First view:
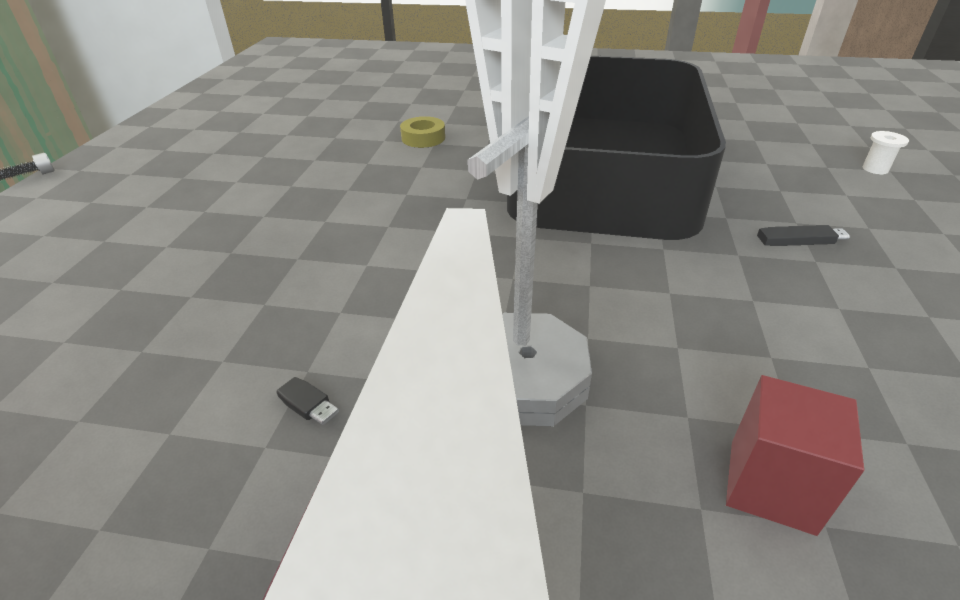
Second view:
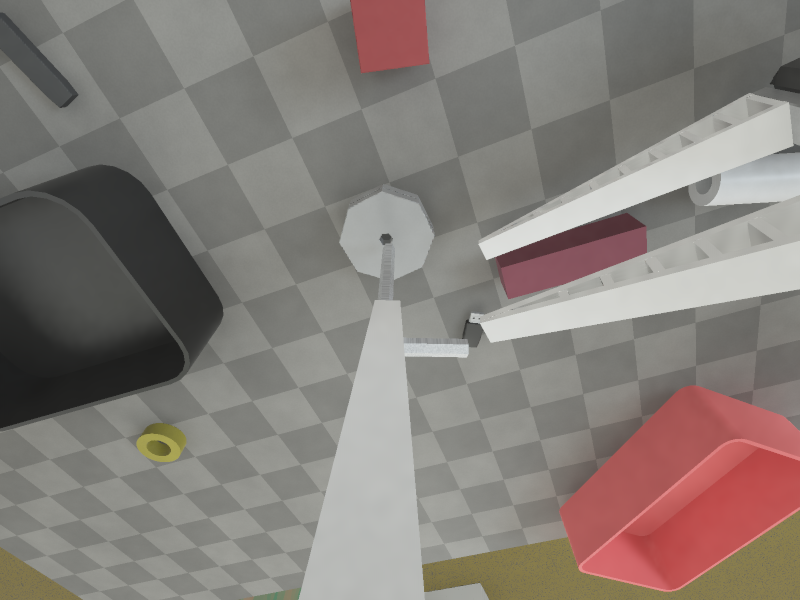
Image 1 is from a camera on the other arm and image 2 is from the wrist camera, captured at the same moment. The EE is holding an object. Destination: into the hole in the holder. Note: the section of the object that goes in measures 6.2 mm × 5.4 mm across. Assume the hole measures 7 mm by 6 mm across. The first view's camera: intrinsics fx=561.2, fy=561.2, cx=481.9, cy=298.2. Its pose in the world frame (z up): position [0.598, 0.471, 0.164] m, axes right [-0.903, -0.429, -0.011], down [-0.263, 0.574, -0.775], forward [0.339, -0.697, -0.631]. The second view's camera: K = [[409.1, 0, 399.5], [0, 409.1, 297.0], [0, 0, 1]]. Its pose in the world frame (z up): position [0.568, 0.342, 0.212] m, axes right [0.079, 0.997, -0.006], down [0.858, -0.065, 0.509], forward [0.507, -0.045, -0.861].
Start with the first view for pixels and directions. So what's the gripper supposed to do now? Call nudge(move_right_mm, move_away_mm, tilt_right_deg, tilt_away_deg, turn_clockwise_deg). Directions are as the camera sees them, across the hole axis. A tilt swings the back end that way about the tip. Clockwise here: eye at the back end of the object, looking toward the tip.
nudge(2.7, 0.6, 0, 0, -6)
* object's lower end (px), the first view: (521, 341)
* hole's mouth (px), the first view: (528, 351)
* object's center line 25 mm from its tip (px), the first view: (523, 288)
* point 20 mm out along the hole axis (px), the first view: (530, 311)
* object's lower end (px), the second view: (389, 248)
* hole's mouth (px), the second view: (385, 239)
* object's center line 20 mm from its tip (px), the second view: (387, 265)
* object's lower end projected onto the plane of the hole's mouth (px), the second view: (389, 243)
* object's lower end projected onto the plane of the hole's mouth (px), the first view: (520, 352)
